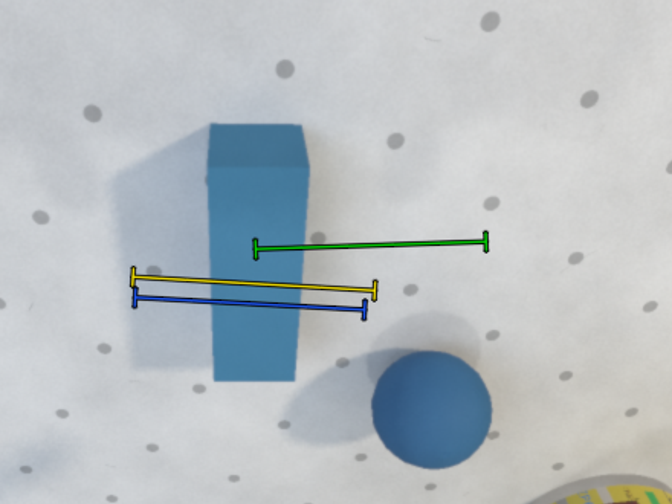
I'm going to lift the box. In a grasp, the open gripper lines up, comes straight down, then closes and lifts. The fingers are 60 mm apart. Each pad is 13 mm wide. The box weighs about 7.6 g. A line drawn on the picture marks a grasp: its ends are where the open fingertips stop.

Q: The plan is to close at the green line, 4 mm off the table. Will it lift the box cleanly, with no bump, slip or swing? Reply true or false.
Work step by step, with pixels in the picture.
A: Open fingertips: (255, 249) and (485, 241)
Way in: a finger hits the box at (252, 283).
Answer: false
